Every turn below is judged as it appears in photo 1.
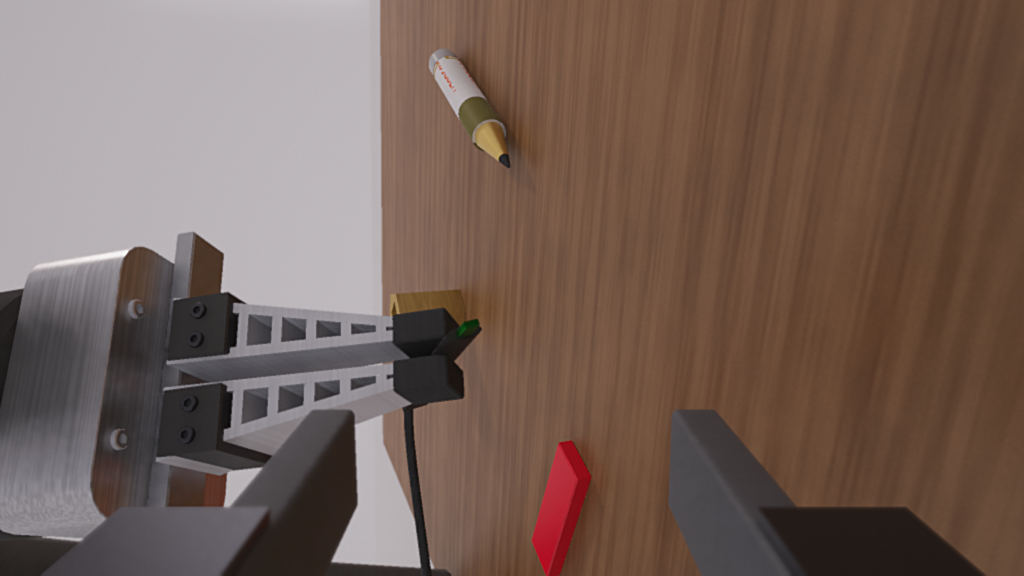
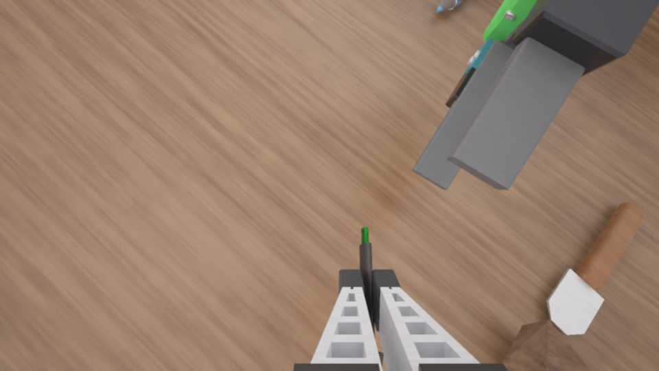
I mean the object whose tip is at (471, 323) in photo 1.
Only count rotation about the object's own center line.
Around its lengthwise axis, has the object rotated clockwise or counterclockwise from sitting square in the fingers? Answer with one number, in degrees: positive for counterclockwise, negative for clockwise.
16.3
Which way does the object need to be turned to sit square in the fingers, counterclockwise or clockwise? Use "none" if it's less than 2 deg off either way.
clockwise
